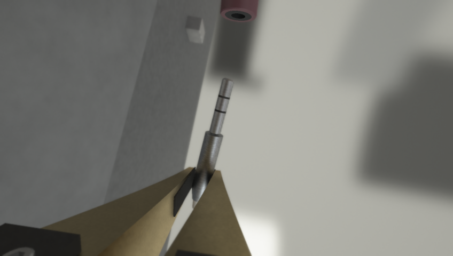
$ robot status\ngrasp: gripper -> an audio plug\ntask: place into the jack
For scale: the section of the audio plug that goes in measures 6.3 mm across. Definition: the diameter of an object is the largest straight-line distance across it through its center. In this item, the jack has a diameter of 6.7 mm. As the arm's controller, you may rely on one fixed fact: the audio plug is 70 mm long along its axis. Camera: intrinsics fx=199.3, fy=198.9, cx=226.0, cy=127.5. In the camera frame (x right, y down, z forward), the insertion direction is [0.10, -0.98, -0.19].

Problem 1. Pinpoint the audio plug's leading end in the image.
(228, 78)
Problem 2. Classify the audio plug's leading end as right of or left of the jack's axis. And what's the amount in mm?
left, 1.4 mm
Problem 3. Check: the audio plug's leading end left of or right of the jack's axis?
left
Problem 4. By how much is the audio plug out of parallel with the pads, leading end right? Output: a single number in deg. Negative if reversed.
10
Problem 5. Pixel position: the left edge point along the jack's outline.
(231, 15)
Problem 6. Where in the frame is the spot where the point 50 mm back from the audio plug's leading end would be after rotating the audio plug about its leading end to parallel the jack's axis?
(219, 170)
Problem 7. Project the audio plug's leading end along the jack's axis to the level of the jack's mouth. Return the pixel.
(235, 17)
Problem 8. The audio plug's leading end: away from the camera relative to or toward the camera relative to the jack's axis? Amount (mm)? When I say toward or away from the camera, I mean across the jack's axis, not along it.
away, 2.4 mm
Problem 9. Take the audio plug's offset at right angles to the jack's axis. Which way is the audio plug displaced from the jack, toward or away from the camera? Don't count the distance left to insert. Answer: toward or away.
away
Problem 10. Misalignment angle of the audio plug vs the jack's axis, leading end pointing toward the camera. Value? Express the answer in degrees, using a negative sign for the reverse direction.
1
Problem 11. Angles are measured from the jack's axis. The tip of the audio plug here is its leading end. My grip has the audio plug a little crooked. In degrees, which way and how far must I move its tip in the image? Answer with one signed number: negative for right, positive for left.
9°
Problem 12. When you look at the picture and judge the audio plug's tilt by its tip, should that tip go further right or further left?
The tip should go further left.
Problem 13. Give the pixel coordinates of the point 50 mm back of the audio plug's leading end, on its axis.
(205, 167)
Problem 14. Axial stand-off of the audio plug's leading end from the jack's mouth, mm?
29.0 mm
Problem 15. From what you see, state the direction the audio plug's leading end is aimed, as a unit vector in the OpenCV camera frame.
[0.26, -0.94, -0.21]
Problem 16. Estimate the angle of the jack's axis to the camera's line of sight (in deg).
72°
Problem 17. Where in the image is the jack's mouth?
(238, 16)
